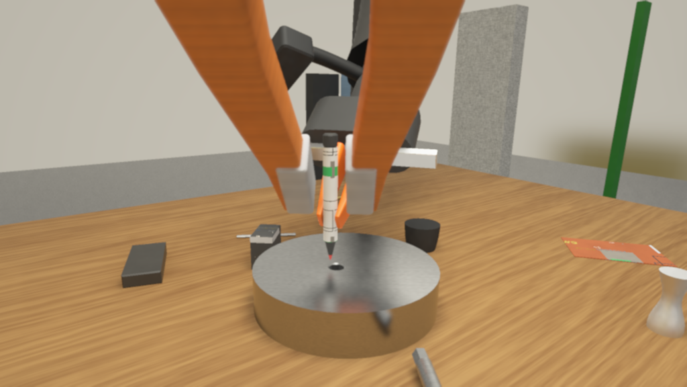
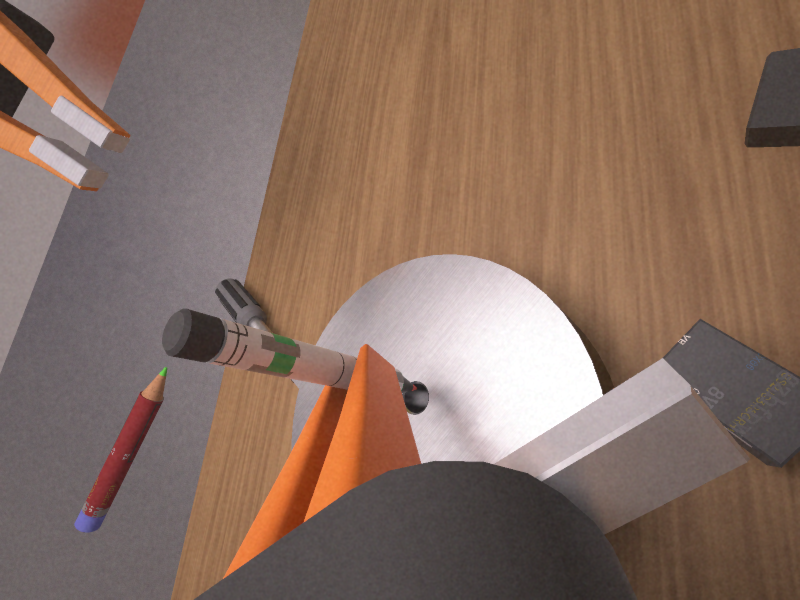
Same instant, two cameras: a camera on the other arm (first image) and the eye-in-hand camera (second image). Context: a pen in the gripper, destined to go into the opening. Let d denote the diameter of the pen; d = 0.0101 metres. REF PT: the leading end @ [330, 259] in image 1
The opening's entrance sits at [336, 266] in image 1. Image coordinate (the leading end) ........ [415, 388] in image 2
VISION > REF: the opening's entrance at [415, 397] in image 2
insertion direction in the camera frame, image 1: [-0.01, 0.97, 0.25]
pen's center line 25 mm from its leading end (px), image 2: [373, 378]
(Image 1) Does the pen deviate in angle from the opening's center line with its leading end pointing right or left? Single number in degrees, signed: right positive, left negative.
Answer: 0.3
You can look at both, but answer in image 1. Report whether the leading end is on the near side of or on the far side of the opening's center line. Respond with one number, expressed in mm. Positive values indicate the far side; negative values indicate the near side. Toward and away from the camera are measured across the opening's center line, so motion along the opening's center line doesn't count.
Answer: 1
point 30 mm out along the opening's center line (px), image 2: [365, 388]
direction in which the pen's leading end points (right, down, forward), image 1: [-0.01, 0.97, 0.25]
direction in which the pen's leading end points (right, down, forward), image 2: [0.58, 0.30, 0.76]
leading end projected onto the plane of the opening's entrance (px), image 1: [330, 266]
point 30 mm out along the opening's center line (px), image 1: [336, 227]
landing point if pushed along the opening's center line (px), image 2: [423, 390]
